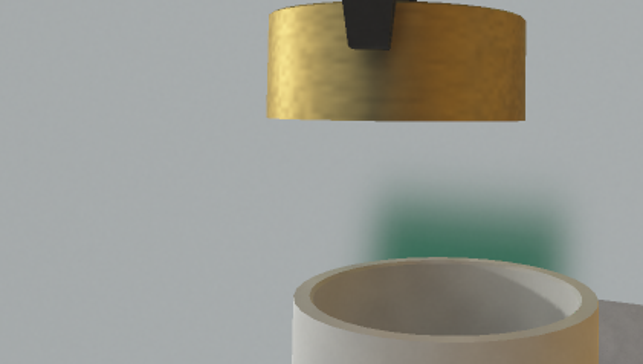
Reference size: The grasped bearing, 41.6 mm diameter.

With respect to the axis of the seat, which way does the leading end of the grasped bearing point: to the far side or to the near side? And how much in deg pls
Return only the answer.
0 degrees

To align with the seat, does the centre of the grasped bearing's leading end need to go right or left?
Right

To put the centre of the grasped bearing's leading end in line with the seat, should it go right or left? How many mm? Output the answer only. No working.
Right, 8 mm

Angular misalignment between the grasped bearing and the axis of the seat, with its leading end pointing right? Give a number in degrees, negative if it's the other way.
0
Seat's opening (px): (445,290)
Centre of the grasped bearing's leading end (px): (397,118)
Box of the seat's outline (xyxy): [313, 260, 578, 334]
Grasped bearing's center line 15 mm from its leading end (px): (398,27)
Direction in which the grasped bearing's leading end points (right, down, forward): [-0.01, 1.00, -0.05]
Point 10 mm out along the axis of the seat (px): (446,228)
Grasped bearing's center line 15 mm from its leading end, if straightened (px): (398,27)
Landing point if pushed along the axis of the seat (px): (394,290)
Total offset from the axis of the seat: 8 mm
